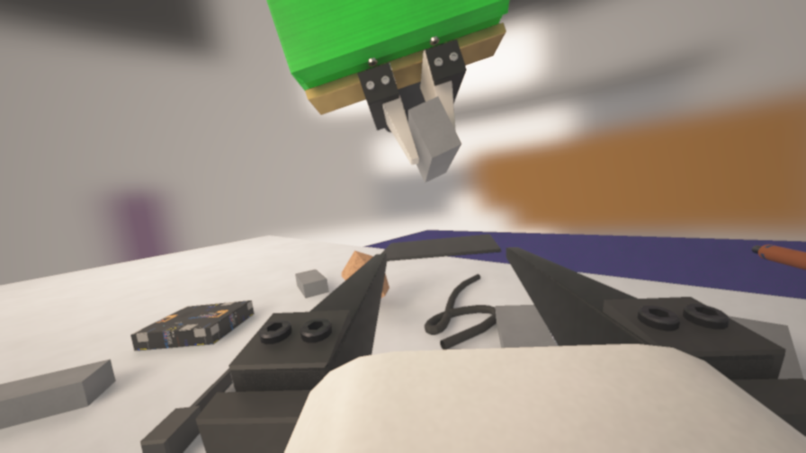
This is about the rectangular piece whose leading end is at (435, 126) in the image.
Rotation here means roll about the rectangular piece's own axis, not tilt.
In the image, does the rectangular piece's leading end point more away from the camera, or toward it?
Toward
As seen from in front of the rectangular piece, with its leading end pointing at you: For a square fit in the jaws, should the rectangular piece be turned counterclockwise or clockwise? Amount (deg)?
7° clockwise
